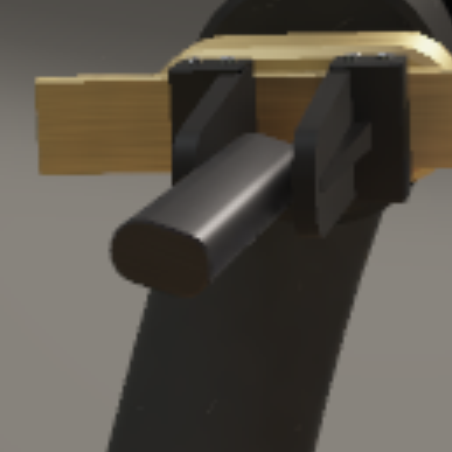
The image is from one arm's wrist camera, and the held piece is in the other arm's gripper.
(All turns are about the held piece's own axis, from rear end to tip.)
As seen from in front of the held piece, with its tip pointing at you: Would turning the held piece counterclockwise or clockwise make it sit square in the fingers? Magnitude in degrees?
counterclockwise, 19°
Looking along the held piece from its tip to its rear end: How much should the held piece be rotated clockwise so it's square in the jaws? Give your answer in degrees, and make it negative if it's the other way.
-19
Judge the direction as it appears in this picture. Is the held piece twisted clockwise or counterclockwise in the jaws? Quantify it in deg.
clockwise, 19°
